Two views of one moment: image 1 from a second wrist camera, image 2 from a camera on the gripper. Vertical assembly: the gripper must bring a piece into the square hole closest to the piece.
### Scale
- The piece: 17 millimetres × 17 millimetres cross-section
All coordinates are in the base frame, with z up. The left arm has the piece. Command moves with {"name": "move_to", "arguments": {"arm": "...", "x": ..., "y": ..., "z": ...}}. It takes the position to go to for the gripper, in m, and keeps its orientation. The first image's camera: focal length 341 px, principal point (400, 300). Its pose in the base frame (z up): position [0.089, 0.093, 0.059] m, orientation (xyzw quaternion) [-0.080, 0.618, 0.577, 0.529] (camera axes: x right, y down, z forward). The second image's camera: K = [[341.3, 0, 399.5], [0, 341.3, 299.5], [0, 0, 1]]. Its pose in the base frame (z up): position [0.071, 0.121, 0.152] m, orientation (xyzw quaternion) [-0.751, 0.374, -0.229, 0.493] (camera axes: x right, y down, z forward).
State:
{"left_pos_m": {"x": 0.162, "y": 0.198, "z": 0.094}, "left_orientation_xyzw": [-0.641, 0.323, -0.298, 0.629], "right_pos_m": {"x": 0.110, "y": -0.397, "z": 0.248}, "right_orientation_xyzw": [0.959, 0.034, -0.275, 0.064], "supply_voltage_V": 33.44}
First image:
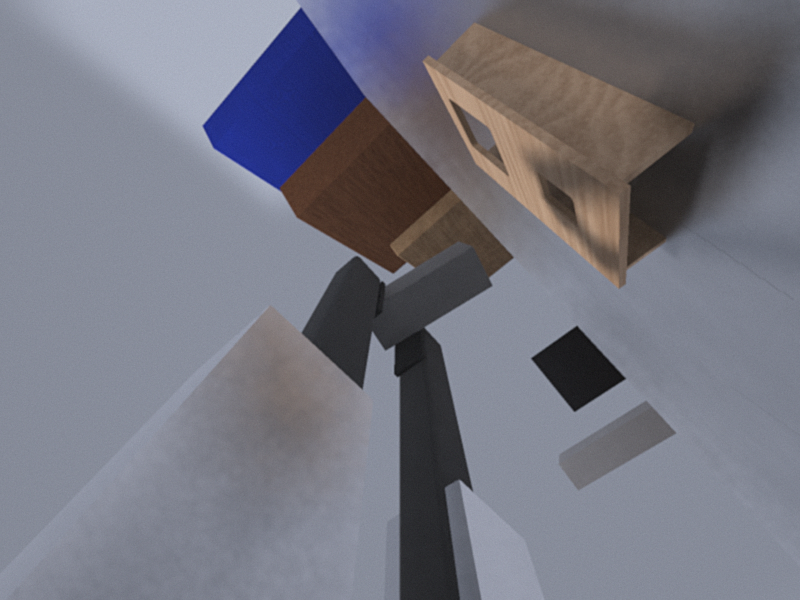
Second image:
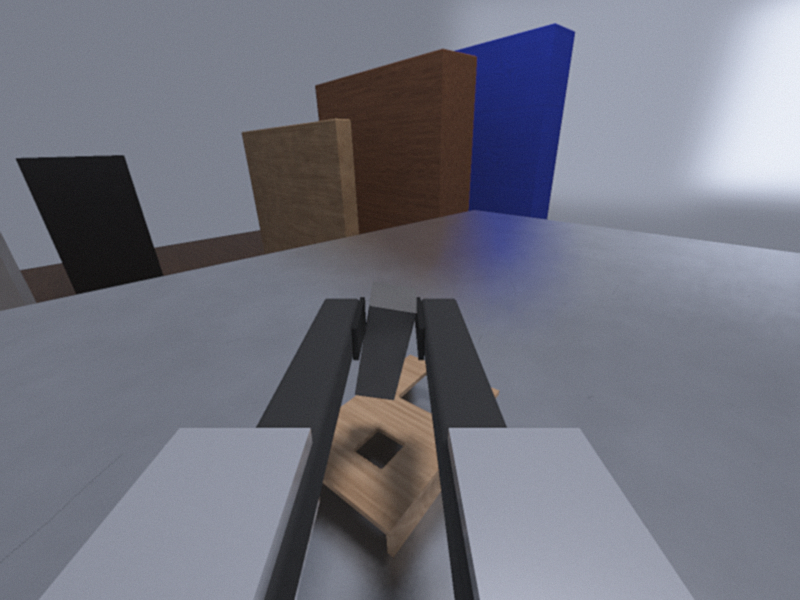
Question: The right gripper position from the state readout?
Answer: {"x": 0.110, "y": -0.397, "z": 0.248}
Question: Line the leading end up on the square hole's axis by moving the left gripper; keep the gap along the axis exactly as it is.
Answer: {"name": "move_to", "arguments": {"arm": "left", "x": 0.160, "y": 0.197, "z": 0.094}}
